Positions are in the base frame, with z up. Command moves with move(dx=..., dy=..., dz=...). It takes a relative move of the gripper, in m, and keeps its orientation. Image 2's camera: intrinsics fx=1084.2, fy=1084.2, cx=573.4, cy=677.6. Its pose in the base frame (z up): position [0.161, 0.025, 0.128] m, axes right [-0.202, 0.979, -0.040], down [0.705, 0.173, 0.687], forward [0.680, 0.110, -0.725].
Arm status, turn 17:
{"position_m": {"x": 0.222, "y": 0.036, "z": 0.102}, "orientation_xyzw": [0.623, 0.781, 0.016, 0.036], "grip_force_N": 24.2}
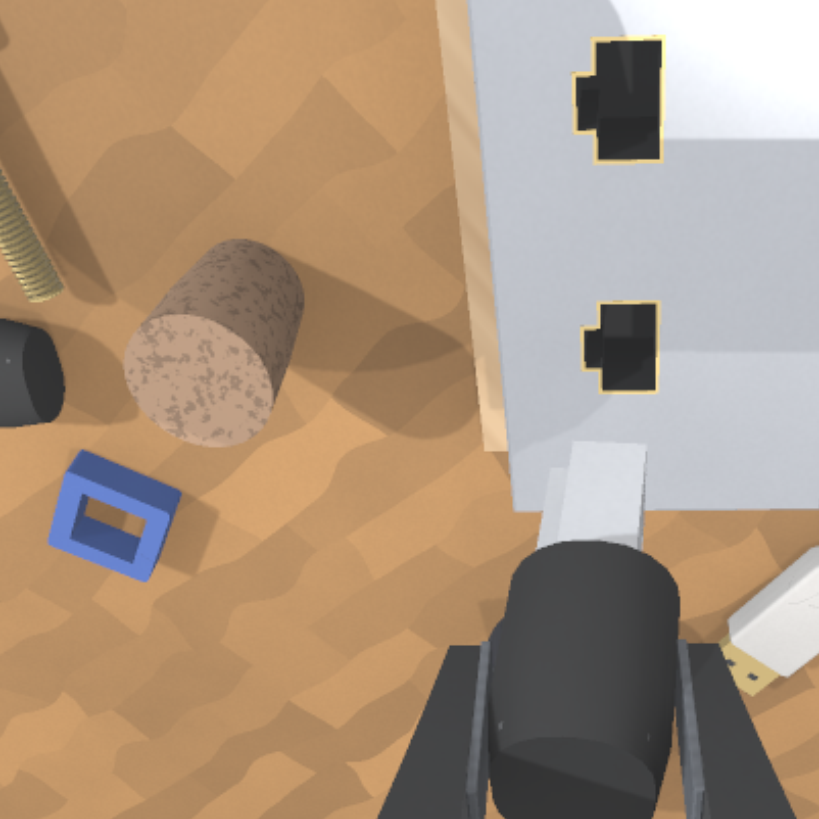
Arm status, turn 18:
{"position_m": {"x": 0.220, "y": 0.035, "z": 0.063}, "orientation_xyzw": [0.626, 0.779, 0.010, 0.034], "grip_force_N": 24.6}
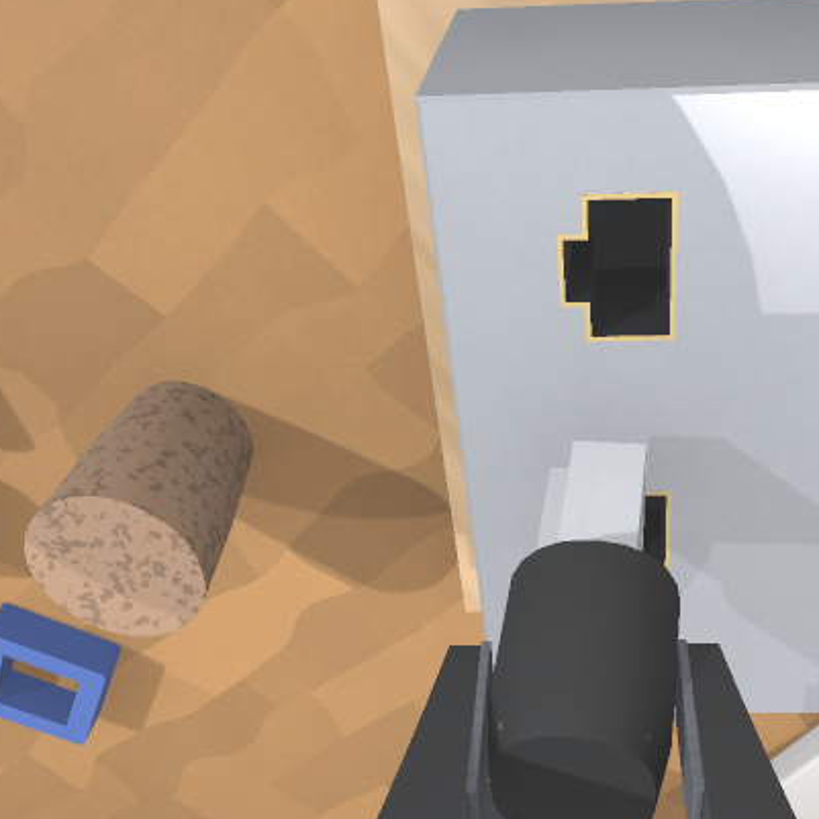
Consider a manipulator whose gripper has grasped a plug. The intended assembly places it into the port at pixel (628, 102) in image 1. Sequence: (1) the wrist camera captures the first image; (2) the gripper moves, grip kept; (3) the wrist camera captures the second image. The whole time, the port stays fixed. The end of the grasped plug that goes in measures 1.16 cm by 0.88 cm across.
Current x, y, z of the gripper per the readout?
{"x": 0.220, "y": 0.035, "z": 0.063}

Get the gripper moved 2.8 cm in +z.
move(dx=0.000, dy=0.000, dz=0.028)

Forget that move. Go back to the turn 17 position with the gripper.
move(dx=0.002, dy=0.001, dz=0.039)

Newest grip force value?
24.6 N
